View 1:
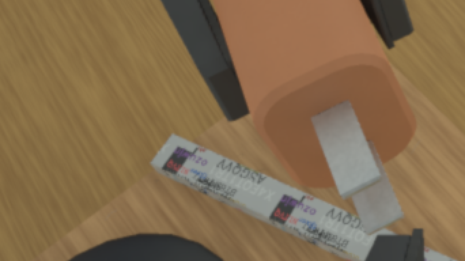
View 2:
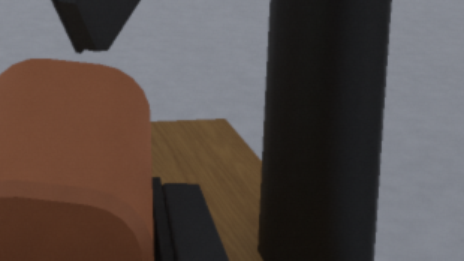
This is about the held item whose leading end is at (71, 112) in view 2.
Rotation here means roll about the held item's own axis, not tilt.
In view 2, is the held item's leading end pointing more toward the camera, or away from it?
Away
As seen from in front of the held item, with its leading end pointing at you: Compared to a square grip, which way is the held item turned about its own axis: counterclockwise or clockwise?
Counterclockwise
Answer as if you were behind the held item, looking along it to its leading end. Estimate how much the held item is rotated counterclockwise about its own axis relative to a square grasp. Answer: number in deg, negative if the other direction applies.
-4
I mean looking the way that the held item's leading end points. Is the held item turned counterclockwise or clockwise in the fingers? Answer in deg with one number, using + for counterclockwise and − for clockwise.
-4
